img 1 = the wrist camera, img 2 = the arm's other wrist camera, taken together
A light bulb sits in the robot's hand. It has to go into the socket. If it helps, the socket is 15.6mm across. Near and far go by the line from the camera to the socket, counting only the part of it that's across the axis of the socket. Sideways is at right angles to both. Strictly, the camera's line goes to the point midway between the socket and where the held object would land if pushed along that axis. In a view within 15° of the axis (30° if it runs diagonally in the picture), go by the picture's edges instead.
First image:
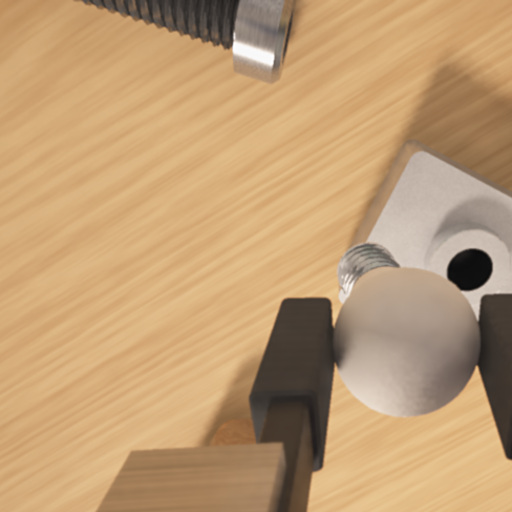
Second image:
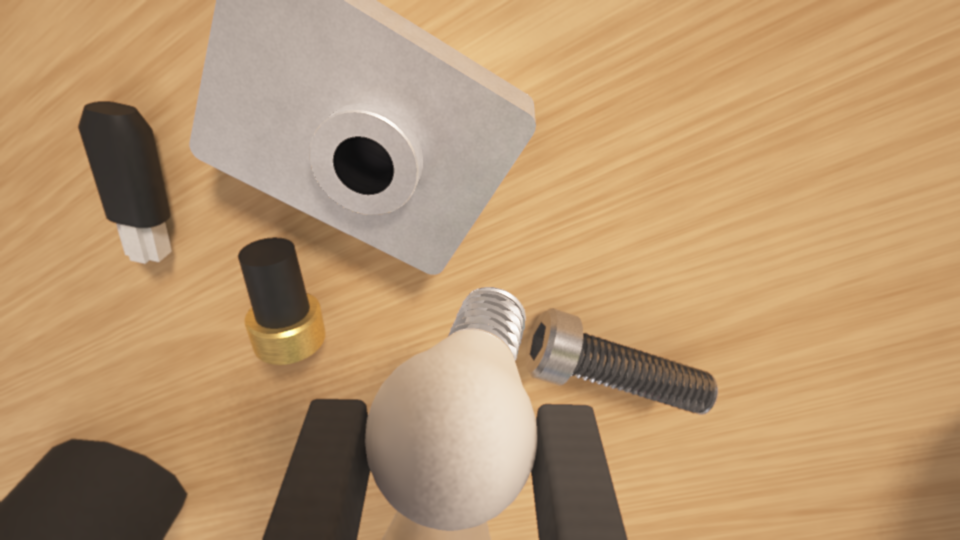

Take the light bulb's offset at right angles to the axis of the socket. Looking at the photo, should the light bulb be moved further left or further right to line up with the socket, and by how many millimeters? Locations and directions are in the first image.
Further right, 25.8 mm

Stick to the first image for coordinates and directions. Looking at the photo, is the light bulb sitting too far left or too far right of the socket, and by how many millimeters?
Too far left, 25.8 mm

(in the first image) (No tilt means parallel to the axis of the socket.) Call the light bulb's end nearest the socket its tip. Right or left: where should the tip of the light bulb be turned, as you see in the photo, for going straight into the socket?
right

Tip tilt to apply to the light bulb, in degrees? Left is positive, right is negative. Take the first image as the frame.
-9°

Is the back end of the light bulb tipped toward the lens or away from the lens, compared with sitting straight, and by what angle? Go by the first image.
Away from the lens, 4°

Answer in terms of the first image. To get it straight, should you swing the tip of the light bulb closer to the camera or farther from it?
farther

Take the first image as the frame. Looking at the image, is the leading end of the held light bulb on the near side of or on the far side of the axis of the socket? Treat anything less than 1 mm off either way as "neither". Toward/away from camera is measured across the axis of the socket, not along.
Near side

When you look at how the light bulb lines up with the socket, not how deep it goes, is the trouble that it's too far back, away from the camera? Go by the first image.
No
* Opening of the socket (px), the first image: (469, 270)
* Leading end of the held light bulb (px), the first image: (365, 267)
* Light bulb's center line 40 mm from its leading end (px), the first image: (426, 374)
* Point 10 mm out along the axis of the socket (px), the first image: (478, 285)
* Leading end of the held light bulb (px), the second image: (494, 311)
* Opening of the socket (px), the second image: (363, 166)
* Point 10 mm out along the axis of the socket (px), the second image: (351, 183)
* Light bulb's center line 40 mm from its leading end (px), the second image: (430, 491)
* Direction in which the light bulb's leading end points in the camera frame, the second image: [0.27, -0.53, 0.80]
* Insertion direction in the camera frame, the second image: [0.10, -0.56, 0.82]
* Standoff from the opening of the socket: 29.9 mm
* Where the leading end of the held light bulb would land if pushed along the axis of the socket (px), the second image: (499, 238)
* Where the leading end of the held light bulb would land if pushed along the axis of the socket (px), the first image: (357, 222)

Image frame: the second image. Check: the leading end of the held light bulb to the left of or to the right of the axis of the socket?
Right

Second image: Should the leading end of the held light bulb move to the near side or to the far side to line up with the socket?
Near side

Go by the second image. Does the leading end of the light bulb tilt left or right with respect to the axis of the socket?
Right

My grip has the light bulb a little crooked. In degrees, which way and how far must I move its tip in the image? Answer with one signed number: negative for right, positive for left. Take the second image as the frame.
10°
